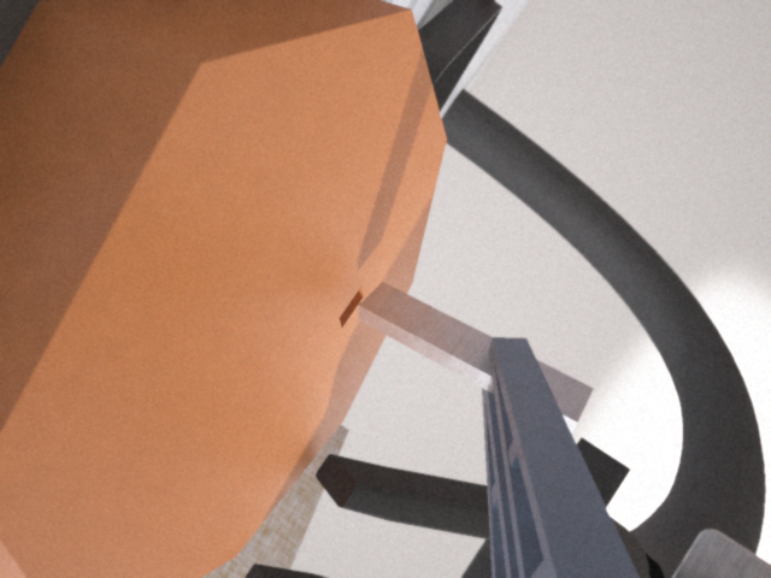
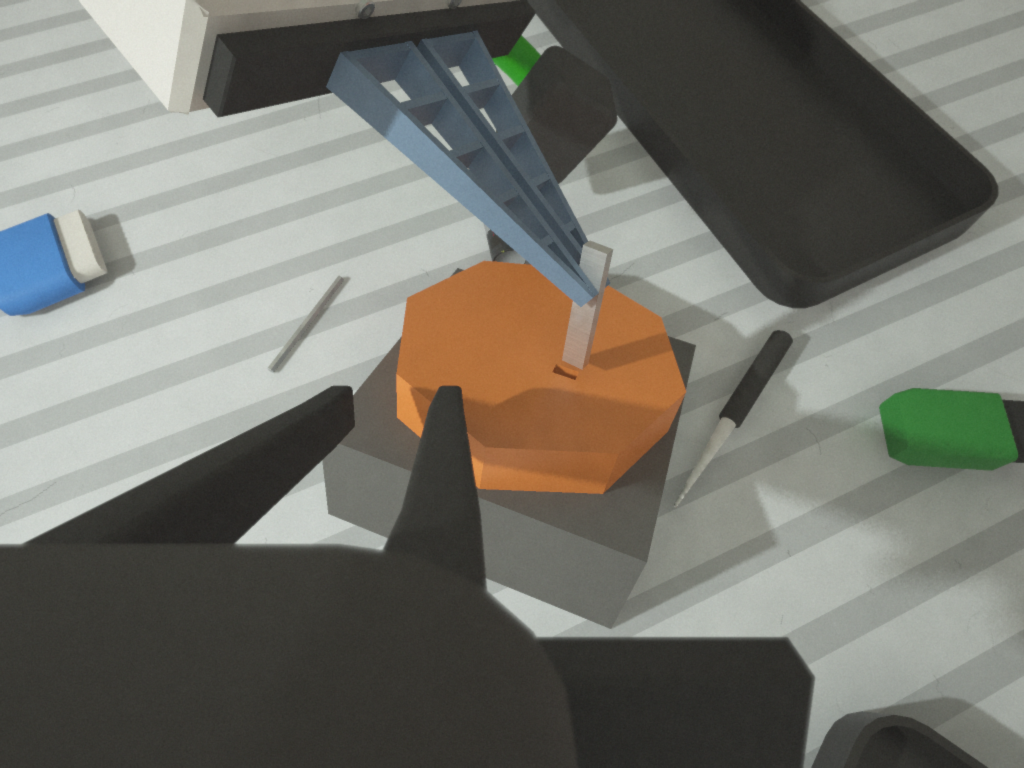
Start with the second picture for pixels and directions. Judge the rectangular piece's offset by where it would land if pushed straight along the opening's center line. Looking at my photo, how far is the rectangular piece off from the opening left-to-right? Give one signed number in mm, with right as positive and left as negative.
+2.0 mm
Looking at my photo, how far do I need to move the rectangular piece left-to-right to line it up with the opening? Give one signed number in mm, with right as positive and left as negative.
-2.0 mm
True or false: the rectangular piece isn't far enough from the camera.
False
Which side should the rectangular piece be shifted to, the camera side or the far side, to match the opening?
The camera side, 2.1 mm.
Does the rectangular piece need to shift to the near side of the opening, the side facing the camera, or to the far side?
near
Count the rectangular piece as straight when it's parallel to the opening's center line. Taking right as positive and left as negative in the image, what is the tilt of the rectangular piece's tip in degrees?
3°
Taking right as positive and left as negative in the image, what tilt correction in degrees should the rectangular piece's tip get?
-3°
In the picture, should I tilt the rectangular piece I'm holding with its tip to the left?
Yes
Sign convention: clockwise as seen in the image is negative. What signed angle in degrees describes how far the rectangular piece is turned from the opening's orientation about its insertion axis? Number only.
-15
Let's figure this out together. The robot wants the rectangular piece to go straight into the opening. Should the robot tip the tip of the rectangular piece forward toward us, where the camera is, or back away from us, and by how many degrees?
Back away from us, 4 degrees.
